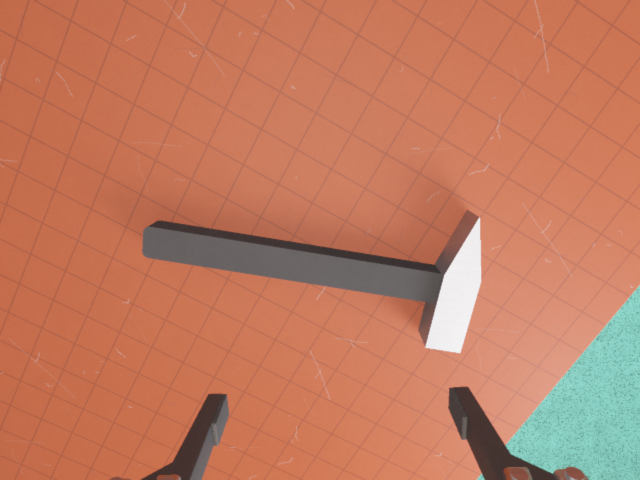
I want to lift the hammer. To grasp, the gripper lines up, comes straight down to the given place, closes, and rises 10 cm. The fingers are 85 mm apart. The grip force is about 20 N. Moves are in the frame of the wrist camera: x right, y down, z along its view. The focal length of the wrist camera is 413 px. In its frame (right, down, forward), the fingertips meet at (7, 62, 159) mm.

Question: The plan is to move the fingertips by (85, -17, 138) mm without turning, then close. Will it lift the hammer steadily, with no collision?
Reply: Yes
